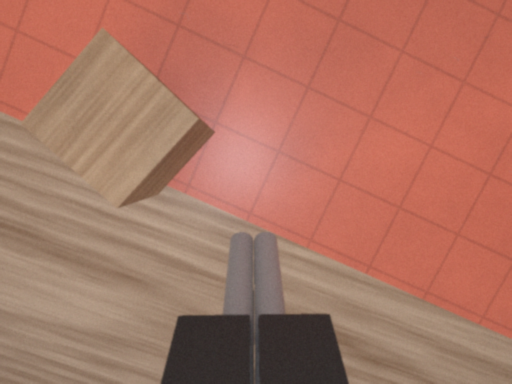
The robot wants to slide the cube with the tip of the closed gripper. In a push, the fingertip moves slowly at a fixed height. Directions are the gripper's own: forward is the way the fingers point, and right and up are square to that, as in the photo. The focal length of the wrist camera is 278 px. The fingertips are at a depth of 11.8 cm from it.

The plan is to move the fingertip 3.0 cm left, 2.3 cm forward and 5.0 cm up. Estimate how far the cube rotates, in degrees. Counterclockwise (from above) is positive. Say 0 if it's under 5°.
28
